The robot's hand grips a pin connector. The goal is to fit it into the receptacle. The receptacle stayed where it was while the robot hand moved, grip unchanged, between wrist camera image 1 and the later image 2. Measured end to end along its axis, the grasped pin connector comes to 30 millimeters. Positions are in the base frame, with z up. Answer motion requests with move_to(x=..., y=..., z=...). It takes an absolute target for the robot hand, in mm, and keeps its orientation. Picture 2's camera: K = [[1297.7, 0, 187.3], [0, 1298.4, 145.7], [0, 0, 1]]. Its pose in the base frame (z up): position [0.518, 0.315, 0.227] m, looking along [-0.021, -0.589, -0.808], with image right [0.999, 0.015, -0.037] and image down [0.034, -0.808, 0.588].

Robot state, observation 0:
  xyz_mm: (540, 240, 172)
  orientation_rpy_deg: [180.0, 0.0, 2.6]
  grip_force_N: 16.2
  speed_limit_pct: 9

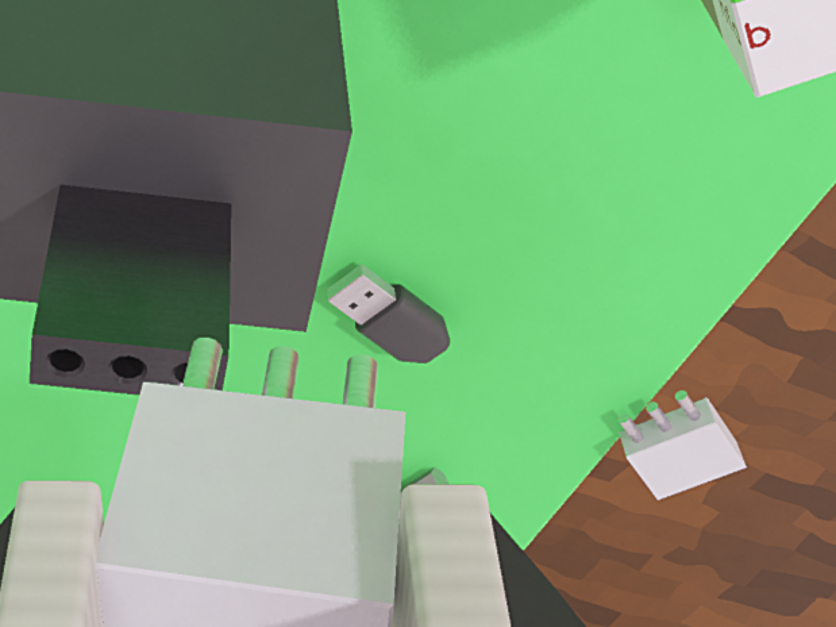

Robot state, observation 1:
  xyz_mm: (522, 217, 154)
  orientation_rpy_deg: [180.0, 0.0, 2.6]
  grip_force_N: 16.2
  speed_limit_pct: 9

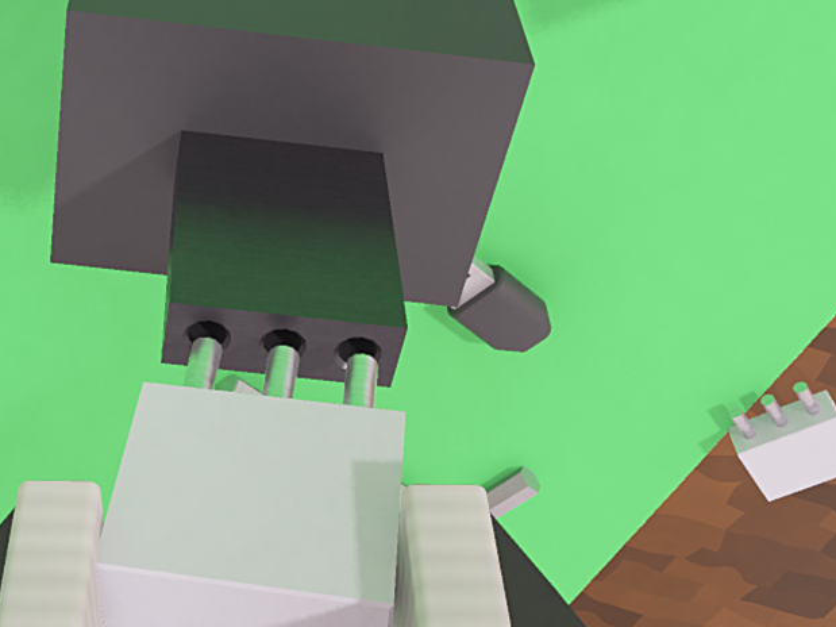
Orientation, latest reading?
[180.0, 0.0, 2.6]

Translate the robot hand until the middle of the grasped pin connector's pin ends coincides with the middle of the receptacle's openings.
move_to(x=522, y=216, z=151)

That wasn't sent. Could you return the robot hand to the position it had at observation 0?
move_to(x=540, y=240, z=172)

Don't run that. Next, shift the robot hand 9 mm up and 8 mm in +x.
move_to(x=530, y=217, z=163)
